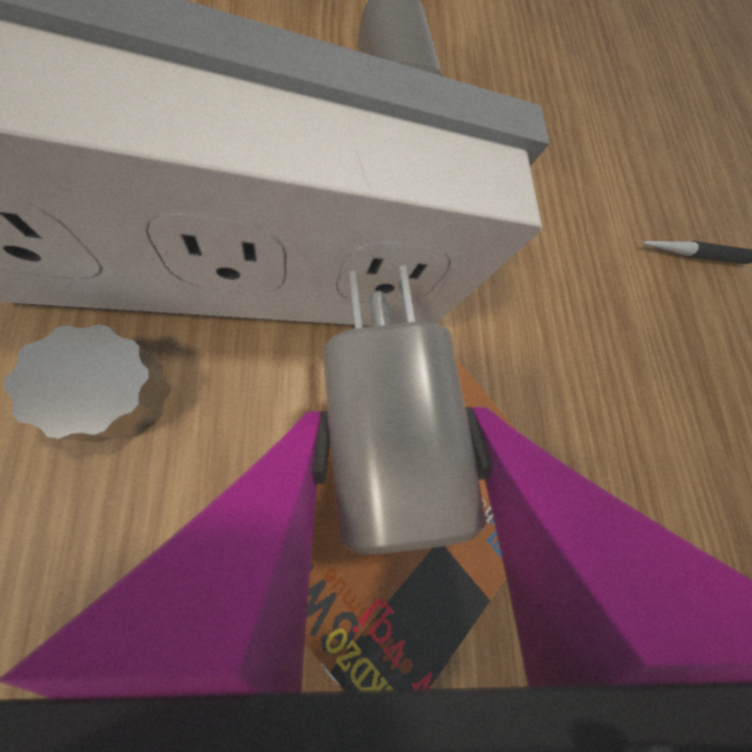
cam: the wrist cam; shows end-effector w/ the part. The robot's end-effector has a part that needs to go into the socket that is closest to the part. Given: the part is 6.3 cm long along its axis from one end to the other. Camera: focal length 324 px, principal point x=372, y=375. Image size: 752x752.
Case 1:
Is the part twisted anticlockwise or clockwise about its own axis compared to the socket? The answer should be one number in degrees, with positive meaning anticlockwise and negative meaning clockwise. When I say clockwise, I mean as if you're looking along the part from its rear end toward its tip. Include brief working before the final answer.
Across its tip, its midline runs from x=351, y=286 to x=402, y=281
Matched to the socket, that would run from x=352, y=283 to x=401, y=284
So it's rolled about 16° anticlockwise
Answer: 16

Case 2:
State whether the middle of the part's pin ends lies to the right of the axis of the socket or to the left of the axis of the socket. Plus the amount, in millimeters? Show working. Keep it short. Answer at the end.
Tip at x=377, y=284, socket at x=390, y=278
Gap along the axis ≈ 4.3 mm
Pushed straight in, it lands at x=376, y=269
Its miss has a component of 13.8 px to the left
Scale that way ≈ 3.5 px/mm
Offset = 13.8 / 3.5 = 3.9 mm
Answer: 3.9 mm left

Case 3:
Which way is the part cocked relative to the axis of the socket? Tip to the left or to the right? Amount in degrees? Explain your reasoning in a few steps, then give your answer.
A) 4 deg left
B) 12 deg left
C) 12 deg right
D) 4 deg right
Tip at x=377, y=284
50 mm back along its center line: x=402, y=472
If it were straight, that would be at x=387, y=473
The difference has a component of 14.7 px to the right
At about 4.21 px/mm, that's 14.7 / 4.21 = 3.5 mm
Its rear end leans asin(3.5 / 50) = 4° that way, so its tip points to the left
Answer: A

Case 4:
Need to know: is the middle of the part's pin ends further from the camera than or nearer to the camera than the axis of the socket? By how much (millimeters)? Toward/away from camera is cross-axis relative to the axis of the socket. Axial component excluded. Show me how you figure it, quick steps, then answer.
Tip at x=377, y=284, socket at x=390, y=278
Gap along the axis ≈ 4.3 mm
Pushed straight in, it lands at x=376, y=269
Its miss has a component of 10.0 px nearer to the camera
Scale that way ≈ 1.9 px/mm
Offset = 10.0 / 1.9 = 5.3 mm
Answer: 5.3 mm nearer
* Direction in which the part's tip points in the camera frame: [-0.12, -0.96, 0.24]
